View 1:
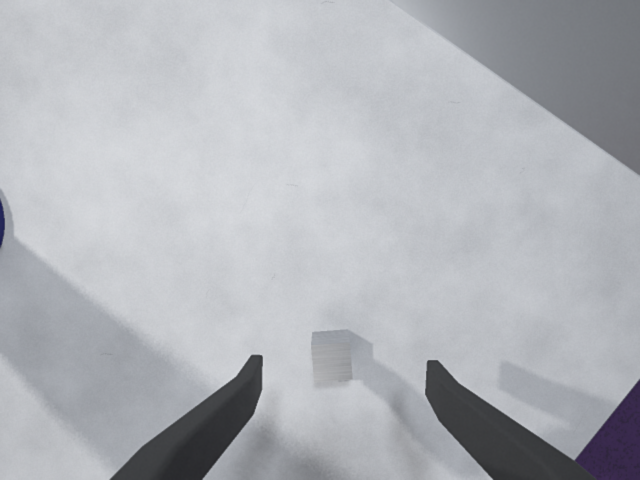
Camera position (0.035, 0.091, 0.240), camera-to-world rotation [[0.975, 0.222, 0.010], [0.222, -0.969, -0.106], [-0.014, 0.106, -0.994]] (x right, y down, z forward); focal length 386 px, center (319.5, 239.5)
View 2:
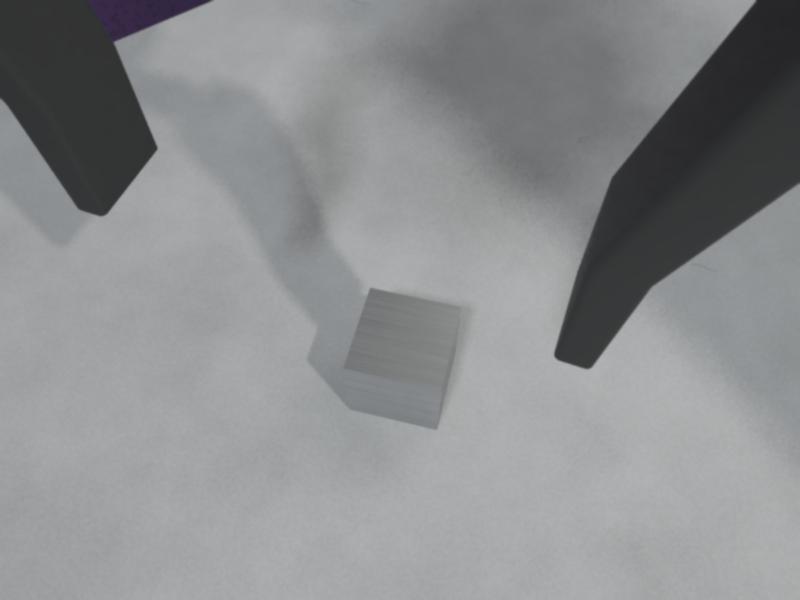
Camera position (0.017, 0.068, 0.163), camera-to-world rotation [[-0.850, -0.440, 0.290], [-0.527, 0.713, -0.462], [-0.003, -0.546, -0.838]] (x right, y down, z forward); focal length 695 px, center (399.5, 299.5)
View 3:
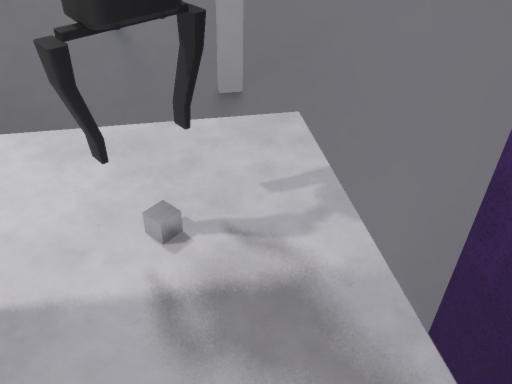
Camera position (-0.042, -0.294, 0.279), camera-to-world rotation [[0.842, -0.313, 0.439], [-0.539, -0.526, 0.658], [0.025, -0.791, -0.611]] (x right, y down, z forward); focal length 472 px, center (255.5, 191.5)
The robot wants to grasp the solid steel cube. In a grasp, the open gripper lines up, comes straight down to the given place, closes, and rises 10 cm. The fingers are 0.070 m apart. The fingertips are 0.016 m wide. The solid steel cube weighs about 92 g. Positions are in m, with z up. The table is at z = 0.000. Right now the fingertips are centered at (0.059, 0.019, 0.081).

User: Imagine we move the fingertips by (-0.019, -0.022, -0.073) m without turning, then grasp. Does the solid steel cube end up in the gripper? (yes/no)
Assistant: yes

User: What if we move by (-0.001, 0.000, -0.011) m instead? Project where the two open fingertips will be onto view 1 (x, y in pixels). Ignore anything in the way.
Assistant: (264, 361) and (417, 366)

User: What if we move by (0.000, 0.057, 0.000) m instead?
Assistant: (290, 245) and (460, 250)

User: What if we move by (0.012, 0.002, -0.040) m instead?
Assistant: (297, 341) and (429, 345)
